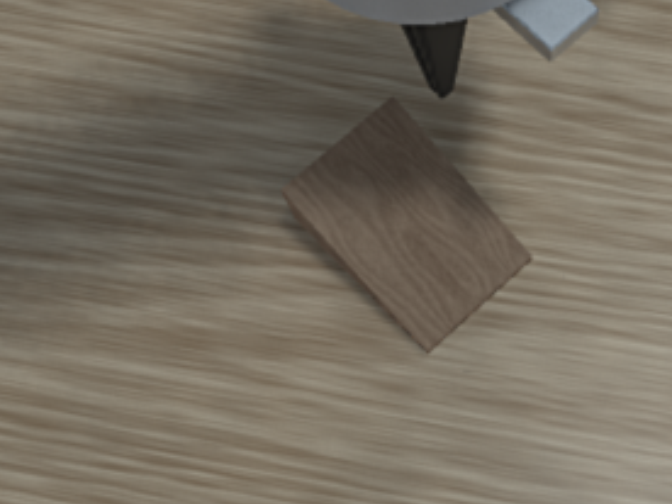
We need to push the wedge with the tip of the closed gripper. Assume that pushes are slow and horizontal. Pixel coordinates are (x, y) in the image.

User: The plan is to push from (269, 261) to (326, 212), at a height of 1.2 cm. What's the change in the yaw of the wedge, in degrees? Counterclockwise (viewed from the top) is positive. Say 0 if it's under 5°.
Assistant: -9
